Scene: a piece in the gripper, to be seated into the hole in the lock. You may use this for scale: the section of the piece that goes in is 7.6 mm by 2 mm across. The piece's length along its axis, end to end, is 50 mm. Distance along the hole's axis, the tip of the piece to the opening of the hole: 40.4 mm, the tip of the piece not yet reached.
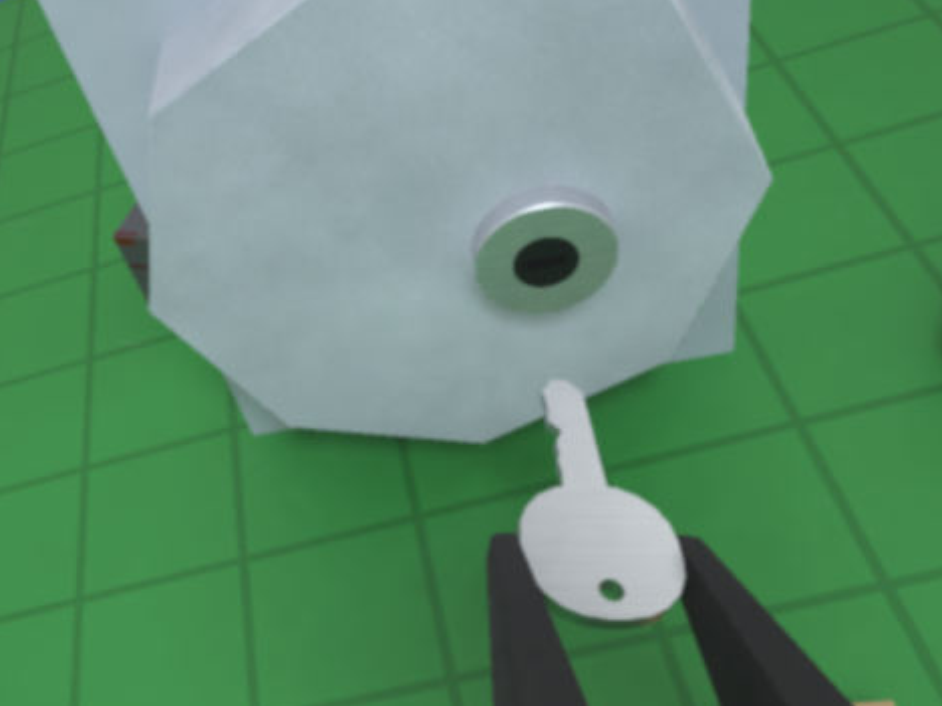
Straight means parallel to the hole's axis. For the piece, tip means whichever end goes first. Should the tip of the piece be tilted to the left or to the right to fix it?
The tip should be tilted to the right.

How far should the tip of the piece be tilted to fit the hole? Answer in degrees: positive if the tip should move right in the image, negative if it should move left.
+2.5°

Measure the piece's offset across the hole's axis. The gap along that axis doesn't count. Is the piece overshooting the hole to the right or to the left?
left

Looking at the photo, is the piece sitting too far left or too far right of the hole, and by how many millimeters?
Too far left, 2.3 mm

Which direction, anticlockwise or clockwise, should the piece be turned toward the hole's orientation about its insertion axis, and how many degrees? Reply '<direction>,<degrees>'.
anticlockwise,19.9

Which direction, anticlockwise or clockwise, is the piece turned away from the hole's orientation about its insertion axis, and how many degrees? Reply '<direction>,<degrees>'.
clockwise,19.9

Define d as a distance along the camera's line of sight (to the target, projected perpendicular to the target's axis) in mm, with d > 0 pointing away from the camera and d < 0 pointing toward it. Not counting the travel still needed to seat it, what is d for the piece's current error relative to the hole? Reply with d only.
-7.4

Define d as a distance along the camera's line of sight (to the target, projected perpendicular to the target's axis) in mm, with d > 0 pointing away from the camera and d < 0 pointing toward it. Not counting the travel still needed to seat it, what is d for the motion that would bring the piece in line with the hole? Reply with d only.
7.4
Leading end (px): (556, 383)
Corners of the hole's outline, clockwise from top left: (526, 262), (564, 254), (565, 262), (527, 270)
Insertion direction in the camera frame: [0.03, -0.79, 0.62]
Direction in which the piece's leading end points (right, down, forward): [-0.02, -0.78, 0.62]
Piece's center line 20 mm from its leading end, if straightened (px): (572, 470)
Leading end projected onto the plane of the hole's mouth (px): (529, 238)
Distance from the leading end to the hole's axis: 0.78 cm
